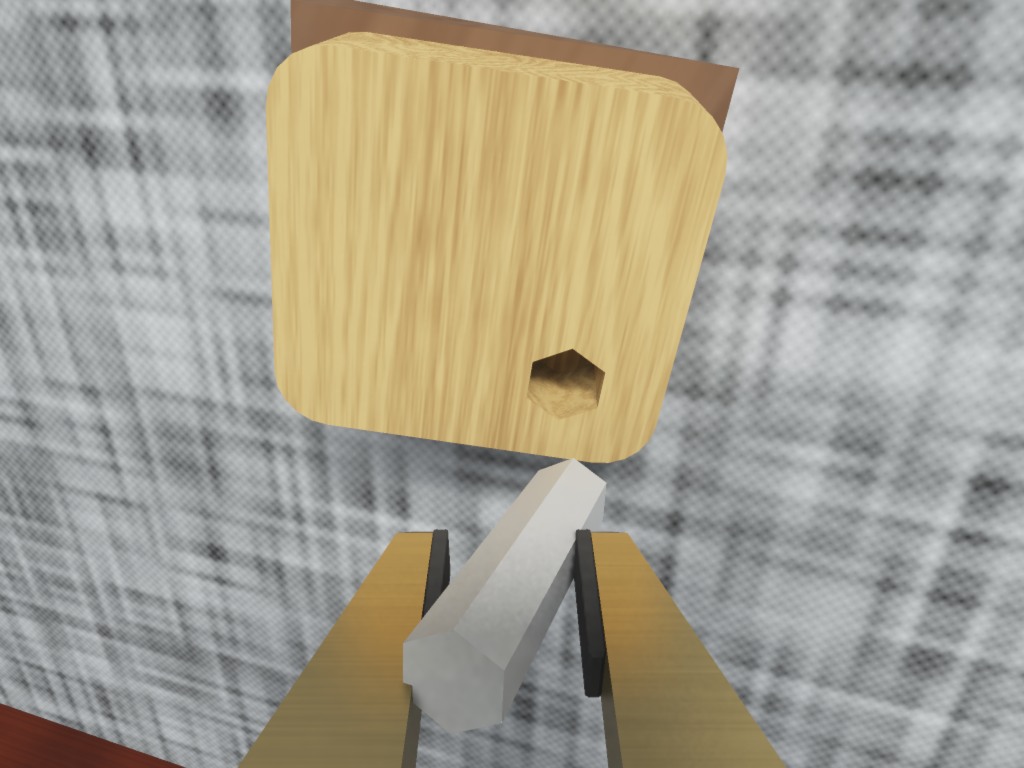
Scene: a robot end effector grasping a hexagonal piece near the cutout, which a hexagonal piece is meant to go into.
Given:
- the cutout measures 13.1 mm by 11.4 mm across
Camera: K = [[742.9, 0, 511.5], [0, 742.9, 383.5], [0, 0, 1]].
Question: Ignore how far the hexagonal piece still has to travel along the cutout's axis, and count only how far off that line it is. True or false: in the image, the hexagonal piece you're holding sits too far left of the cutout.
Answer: False
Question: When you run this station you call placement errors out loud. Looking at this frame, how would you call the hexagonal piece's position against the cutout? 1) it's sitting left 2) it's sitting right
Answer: 2
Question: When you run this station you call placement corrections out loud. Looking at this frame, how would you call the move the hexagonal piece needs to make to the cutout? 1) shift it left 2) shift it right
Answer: 1
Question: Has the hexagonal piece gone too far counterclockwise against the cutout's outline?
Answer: Yes
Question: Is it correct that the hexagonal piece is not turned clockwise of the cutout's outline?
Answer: Yes
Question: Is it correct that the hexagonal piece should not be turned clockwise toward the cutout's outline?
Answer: No
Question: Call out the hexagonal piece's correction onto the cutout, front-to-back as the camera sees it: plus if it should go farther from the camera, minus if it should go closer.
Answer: -16.7 mm
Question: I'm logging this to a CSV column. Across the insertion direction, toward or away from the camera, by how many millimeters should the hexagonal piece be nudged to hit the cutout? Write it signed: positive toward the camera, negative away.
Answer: 16.7
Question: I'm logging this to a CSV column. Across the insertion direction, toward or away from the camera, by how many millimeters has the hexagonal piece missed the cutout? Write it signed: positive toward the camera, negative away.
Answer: -16.7
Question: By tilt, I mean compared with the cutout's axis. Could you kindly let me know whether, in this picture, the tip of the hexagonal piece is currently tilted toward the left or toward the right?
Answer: The tip is tilted toward the right.
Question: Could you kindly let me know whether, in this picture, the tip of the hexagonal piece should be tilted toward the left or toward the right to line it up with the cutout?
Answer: The tip should be tilted toward the left.
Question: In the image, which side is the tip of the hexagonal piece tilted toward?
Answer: Right
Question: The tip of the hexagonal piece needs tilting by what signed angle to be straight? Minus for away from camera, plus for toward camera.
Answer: +14°
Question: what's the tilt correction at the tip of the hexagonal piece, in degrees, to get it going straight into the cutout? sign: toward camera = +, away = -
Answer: +14°
